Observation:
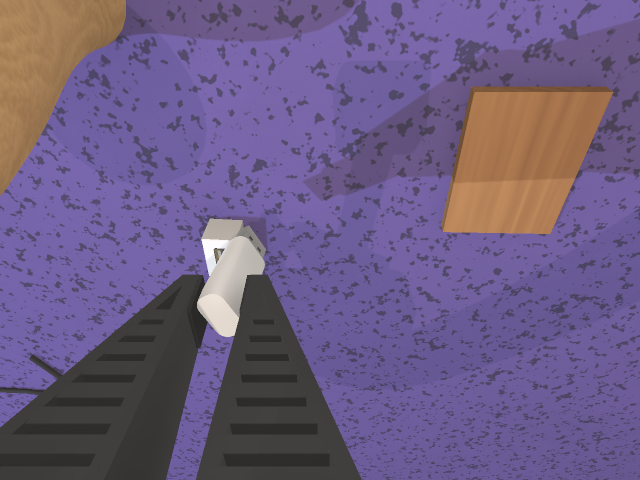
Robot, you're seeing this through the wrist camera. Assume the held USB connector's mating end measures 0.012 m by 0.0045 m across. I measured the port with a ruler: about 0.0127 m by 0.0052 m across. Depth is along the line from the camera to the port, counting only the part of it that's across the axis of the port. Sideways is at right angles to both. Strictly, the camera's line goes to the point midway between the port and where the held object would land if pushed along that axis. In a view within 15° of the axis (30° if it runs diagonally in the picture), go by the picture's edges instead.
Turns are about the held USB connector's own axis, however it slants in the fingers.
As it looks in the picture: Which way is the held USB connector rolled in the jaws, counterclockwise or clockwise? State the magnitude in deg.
30° counterclockwise

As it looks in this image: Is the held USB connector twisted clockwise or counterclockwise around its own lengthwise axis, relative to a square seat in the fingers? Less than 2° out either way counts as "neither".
Counterclockwise

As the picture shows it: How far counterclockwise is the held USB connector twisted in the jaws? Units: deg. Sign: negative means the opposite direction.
30

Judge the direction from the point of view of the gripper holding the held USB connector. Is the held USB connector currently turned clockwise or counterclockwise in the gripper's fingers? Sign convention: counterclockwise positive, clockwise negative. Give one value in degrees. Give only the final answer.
30
